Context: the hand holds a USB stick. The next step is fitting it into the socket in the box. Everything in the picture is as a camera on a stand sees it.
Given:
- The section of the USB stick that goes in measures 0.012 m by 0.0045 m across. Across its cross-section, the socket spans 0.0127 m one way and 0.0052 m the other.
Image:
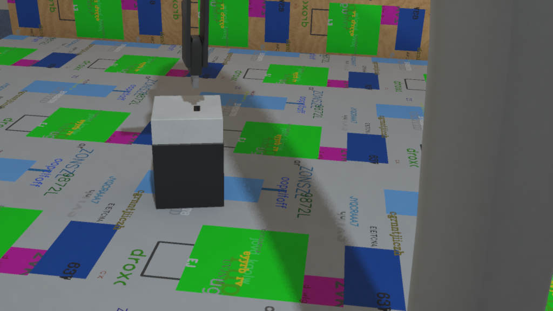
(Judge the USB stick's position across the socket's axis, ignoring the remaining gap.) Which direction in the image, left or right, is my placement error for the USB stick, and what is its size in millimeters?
Left, 1 mm
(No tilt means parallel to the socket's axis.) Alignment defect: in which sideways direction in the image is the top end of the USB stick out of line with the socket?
Right
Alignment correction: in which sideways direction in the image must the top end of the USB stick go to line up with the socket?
Left
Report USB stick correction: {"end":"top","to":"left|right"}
{"end":"top","to":"left"}
